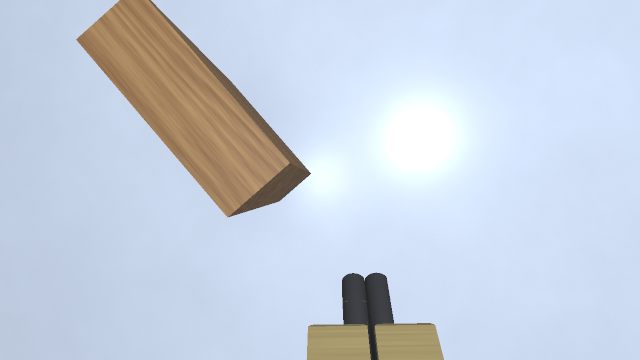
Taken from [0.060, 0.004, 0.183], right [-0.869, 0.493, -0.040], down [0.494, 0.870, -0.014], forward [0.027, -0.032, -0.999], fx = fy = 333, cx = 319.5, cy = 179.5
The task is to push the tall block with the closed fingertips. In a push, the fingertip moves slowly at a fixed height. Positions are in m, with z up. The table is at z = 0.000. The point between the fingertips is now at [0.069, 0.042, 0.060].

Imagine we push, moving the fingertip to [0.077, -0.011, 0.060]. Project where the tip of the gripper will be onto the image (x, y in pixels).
[272, 172]

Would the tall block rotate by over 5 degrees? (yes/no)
no
